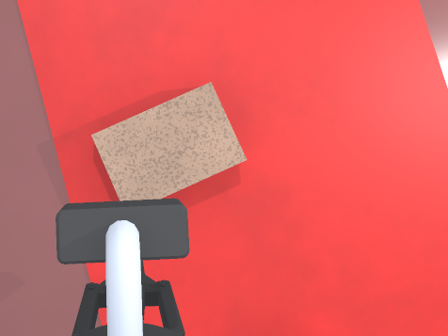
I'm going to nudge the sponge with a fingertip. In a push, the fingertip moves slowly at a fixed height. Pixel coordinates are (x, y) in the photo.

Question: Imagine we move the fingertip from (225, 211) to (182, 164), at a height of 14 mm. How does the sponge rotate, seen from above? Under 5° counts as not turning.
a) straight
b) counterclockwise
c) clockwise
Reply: a
